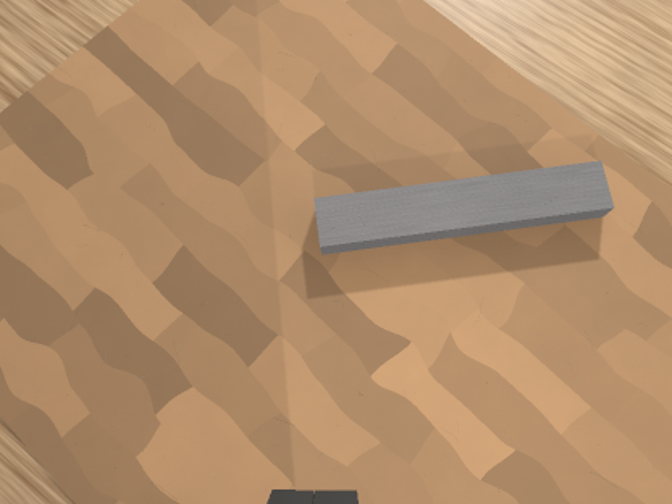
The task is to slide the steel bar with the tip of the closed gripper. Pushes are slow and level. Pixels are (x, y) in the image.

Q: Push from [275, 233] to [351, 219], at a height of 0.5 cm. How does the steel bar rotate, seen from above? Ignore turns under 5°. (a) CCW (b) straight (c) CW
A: b
